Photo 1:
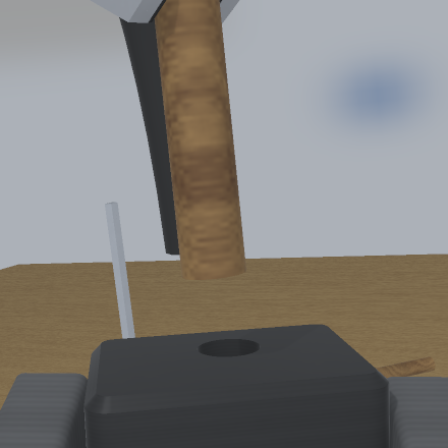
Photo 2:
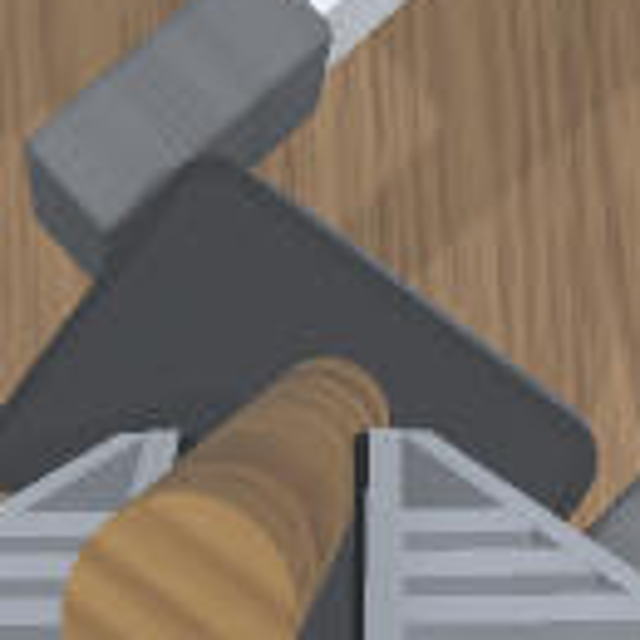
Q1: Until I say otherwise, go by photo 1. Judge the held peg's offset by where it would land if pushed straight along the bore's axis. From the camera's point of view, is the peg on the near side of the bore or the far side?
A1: The near side.
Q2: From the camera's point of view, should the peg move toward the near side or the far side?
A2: Toward the far side.
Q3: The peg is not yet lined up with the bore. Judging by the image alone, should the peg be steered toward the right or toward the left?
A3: Toward the right
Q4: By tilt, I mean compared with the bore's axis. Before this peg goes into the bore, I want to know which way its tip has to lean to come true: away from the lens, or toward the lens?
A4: Away from the lens
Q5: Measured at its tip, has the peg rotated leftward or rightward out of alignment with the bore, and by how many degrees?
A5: Rightward, 4°
